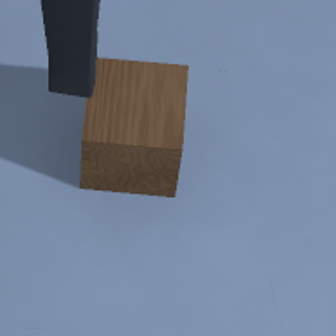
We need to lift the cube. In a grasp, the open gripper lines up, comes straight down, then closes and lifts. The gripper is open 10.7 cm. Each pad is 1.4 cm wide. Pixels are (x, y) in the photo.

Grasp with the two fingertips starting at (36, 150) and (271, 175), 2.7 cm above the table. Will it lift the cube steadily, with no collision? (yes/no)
yes
